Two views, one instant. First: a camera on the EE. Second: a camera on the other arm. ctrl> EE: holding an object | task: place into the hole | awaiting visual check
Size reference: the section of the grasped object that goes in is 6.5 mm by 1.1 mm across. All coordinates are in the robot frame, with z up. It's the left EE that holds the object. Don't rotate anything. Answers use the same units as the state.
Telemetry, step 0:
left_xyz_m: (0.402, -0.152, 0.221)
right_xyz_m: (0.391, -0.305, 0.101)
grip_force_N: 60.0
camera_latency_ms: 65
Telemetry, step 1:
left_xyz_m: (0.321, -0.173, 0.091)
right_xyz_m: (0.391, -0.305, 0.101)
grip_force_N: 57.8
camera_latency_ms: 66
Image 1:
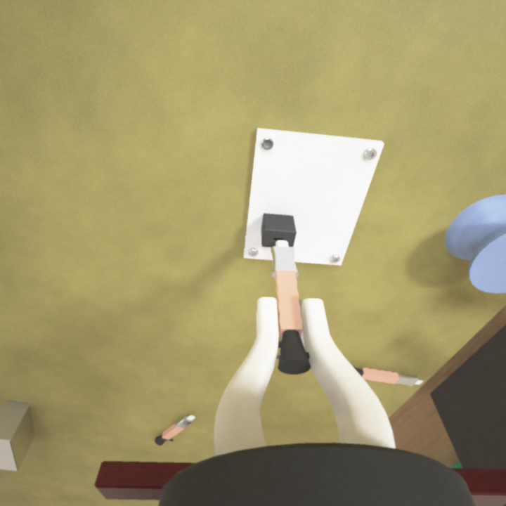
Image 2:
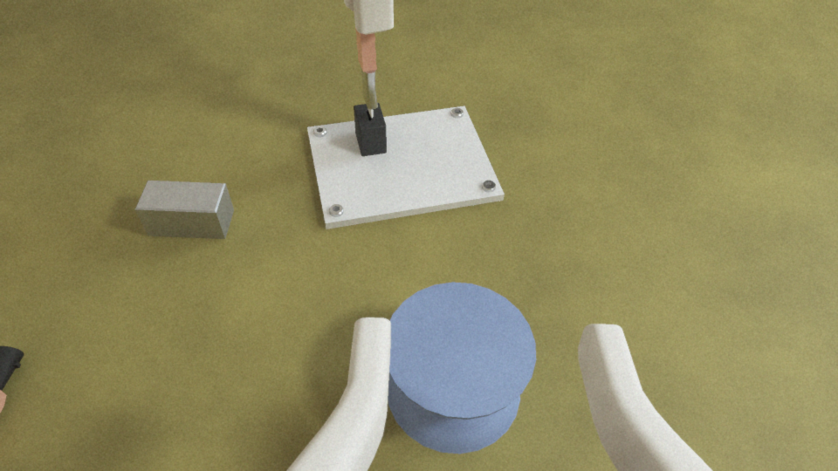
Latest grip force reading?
57.8 N
